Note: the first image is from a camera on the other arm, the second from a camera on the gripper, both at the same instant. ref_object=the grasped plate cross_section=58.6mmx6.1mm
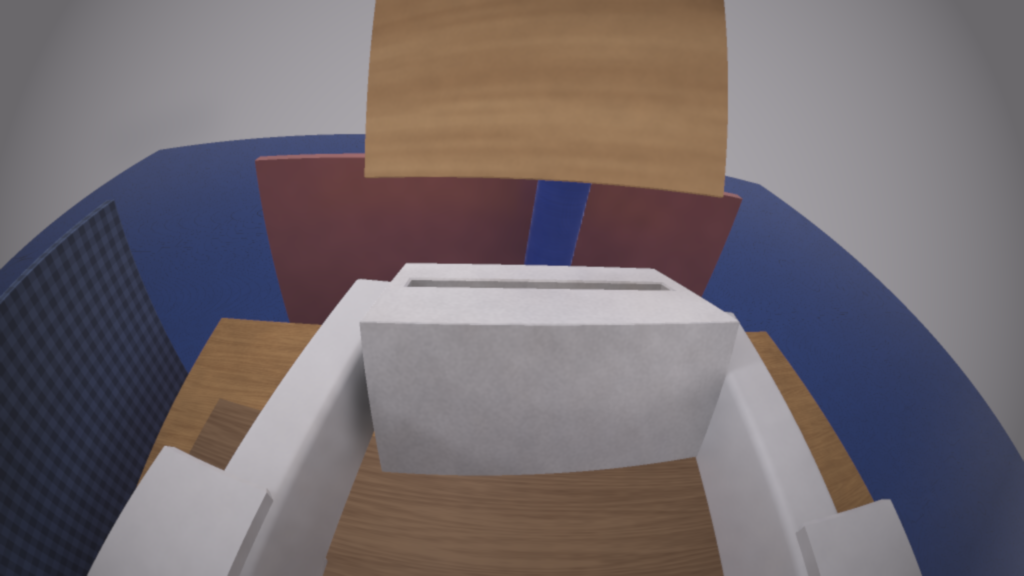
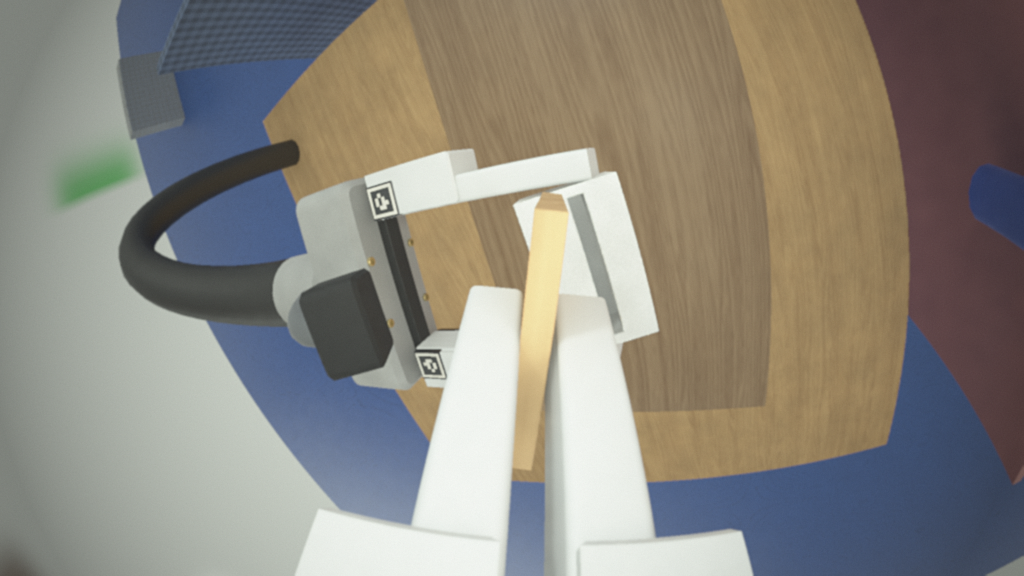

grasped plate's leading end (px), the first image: (524, 179)
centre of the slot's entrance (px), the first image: (545, 284)
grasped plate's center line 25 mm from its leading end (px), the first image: (530, 26)
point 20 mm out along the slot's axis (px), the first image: (550, 191)
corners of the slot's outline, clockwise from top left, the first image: (411, 277), (661, 282), (673, 290), (406, 286)
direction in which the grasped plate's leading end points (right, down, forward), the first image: [-0.04, 0.96, 0.28]
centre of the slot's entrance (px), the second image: (597, 268)
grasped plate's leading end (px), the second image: (542, 280)
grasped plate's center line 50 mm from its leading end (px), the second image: (535, 345)
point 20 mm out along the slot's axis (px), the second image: (604, 282)
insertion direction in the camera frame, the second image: [0.10, -0.29, 0.95]
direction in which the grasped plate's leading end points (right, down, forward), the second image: [0.10, -0.29, 0.95]
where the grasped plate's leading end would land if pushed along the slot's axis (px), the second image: (544, 264)
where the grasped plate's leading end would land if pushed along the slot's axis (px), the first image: (518, 315)
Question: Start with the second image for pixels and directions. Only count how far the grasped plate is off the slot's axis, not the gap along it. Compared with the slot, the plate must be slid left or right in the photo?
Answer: Right
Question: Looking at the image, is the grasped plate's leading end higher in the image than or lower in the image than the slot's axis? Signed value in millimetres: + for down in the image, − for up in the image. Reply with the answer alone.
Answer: -1
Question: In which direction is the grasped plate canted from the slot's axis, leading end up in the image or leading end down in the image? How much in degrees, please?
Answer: 0.0°
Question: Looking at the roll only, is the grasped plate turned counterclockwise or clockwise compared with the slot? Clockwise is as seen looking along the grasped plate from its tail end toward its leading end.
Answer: clockwise
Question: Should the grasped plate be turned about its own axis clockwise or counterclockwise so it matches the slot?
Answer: counterclockwise
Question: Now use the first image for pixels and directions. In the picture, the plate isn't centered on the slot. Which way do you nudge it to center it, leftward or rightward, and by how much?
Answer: Rightward, 5 mm
